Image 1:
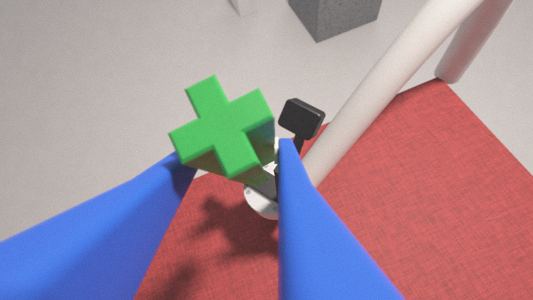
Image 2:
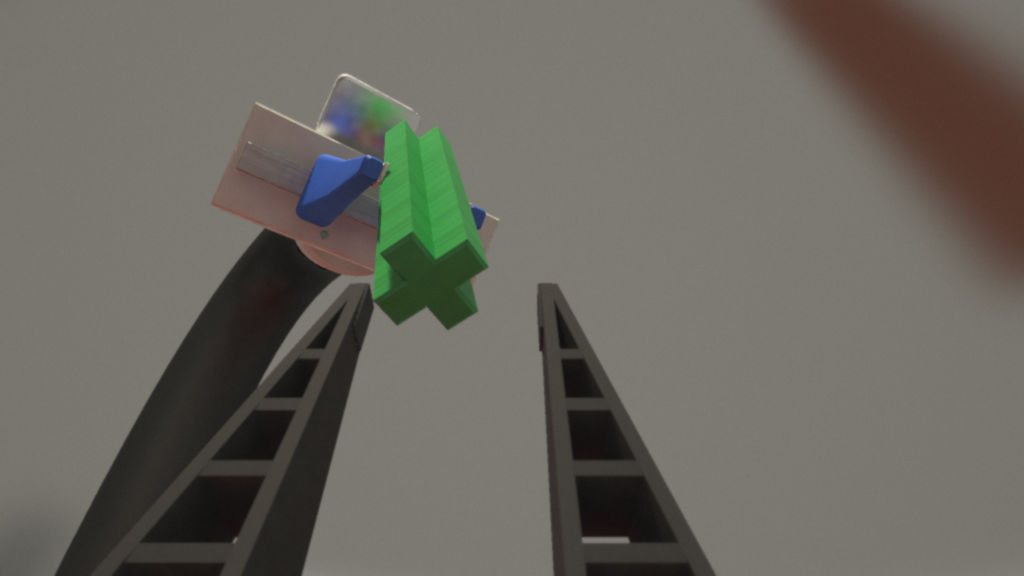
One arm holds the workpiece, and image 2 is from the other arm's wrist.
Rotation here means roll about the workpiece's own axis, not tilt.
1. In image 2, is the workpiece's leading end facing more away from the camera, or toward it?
toward
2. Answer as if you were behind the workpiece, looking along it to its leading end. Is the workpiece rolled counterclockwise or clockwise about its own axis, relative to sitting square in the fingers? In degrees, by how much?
28 deg counterclockwise
